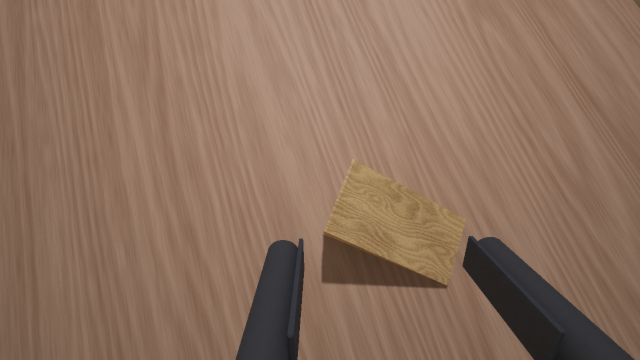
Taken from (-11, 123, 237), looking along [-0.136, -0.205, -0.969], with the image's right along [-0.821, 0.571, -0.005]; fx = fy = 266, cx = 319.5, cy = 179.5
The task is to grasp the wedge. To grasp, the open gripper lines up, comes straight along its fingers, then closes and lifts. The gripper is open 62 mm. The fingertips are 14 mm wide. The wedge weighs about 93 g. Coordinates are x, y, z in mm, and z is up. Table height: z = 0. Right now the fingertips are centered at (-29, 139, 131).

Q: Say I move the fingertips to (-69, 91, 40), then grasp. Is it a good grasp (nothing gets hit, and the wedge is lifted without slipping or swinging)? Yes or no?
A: No

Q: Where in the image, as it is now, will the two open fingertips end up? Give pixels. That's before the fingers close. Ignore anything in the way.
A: (319, 168) and (400, 167)

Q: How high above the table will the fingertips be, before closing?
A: 40 mm

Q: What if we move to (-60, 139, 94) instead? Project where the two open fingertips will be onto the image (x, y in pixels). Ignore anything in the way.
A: (355, 217) and (472, 216)

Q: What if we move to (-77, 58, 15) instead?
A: (305, 142) and (375, 141)
